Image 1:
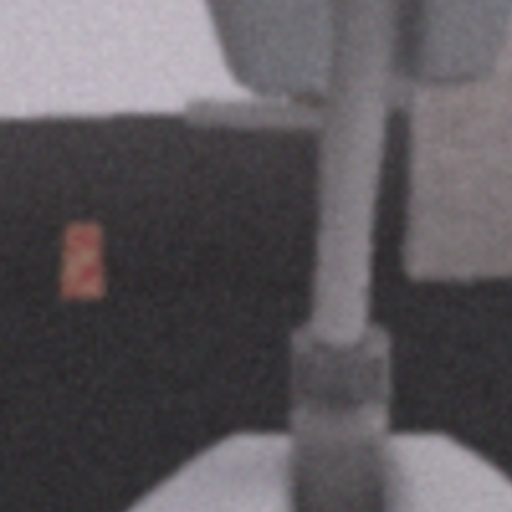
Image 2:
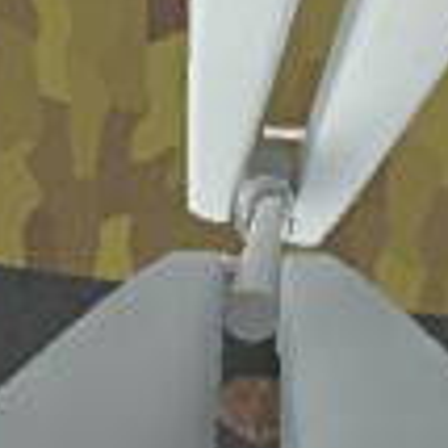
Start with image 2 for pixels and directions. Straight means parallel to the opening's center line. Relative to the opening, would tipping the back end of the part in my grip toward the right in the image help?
Yes

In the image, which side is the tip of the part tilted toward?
Right

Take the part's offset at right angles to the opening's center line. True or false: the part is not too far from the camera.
True

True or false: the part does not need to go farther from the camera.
False

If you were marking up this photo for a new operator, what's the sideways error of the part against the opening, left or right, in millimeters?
Right, 0.8 mm
